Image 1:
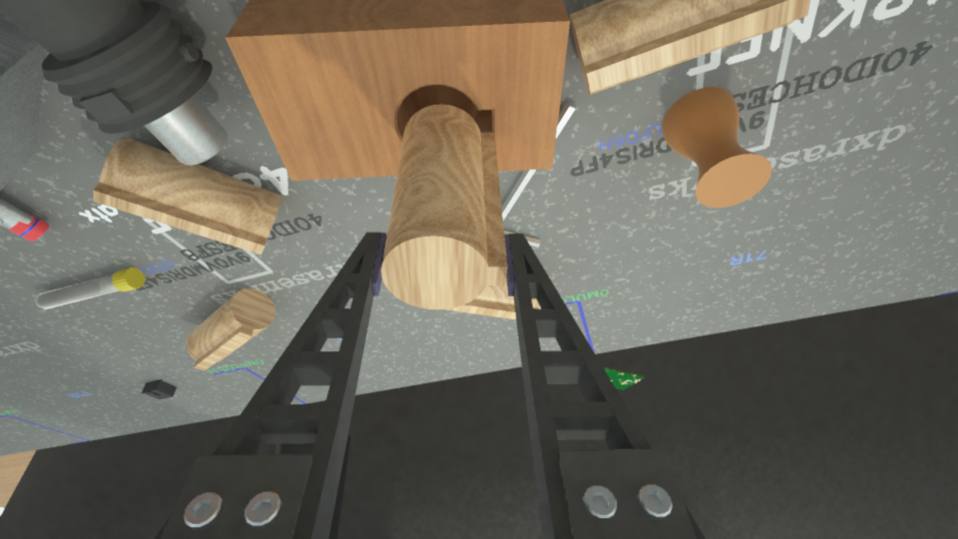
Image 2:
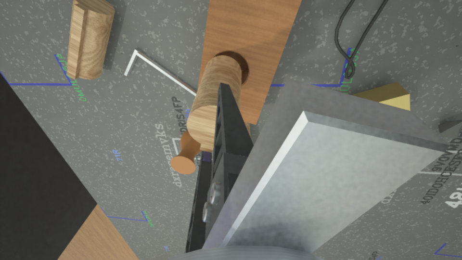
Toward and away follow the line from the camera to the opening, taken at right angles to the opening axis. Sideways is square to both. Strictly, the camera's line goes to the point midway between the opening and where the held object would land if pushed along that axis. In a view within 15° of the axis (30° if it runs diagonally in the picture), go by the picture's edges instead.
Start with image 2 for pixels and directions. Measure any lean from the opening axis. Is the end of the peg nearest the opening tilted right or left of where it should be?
left
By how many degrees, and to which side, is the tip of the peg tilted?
6° to the left
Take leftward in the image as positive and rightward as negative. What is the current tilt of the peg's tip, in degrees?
6°
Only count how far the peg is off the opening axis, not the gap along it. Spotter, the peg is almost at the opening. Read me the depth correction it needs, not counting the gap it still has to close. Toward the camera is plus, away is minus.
+2 mm
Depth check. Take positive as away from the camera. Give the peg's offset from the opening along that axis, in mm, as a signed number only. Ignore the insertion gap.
+2
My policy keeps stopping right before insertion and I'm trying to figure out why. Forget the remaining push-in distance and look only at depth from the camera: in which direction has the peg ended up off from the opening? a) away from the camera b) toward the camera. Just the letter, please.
a
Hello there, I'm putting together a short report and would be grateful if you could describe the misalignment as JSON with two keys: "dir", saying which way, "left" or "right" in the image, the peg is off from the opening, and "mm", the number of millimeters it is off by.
{"dir": "left", "mm": 3}
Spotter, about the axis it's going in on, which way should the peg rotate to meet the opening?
Counterclockwise
